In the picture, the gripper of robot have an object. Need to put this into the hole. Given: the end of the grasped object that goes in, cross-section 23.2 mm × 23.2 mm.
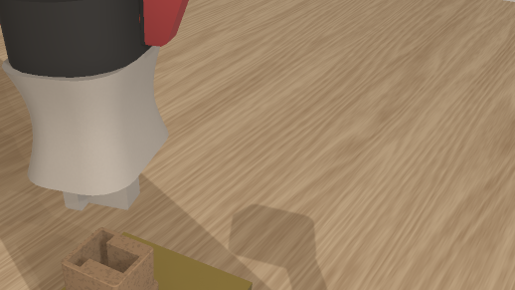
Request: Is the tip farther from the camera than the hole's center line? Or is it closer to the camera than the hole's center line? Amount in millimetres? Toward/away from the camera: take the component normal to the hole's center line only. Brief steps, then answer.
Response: Tip at [106, 197], hole at [107, 254]
Gap along the axis ≈ 27.0 mm
Pushed straight in, it lands at [111, 251]
Its miss has a component of 3.0 px farther from the camera
Scale that way ≈ 1.55 px/mm
Offset = 3.0 / 1.55 = 1.9 mm
Answer: farther, 1.9 mm
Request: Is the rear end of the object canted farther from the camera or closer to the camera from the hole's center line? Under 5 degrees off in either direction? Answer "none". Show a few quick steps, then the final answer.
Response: Tip at [106, 197]
50 mm back along its center line: [90, 68]
If it were straight, that would be at [96, 69]
The difference has a component of 1.4 px farther from the camera
At about 1.18 px/mm, that's 1.4 / 1.18 = 1.2 mm
Its rear end leans asin(1.2 / 50) = 1° that way, so its tip points closer to the camera
Answer: none
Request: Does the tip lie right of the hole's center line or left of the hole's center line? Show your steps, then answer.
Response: Tip at [106, 197], hole at [107, 254]
Gap along the axis ≈ 27.0 mm
Pushed straight in, it lands at [111, 251]
Its miss has a component of 3.9 px right
Scale that way ≈ 2.4 px/mm
Offset = 3.9 / 2.4 = 1.6 mm
Answer: right
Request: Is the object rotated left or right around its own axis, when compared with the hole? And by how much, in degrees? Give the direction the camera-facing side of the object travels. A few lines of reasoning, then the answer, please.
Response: Across its tip, its midline runs from [81, 193] to [133, 202]
Matched to the hole, that would run from [84, 190] to [130, 205]
So it's rolled about 10° right
Answer: right, 10 degrees
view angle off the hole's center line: 50 degrees
